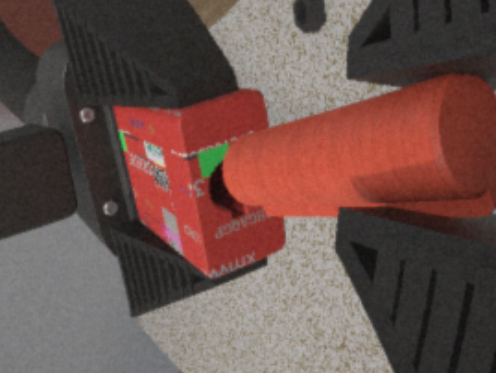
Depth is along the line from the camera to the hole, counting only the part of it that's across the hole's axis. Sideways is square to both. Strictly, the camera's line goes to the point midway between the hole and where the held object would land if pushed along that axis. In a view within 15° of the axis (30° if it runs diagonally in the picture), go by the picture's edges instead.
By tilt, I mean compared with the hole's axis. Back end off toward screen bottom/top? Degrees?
Toward screen top, 12°
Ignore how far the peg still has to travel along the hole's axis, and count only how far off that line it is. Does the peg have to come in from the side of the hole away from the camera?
No
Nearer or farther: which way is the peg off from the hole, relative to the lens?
Nearer
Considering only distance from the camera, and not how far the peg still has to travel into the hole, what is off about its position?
It is too close to the camera
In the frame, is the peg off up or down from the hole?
up
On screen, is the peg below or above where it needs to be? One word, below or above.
above
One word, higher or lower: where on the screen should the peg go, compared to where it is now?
lower
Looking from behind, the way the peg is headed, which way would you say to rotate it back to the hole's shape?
Clockwise.
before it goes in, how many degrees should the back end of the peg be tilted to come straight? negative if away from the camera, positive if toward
-9°
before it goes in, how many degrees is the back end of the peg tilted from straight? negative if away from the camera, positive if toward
+9°
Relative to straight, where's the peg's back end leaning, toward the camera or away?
It's leaning toward the camera.
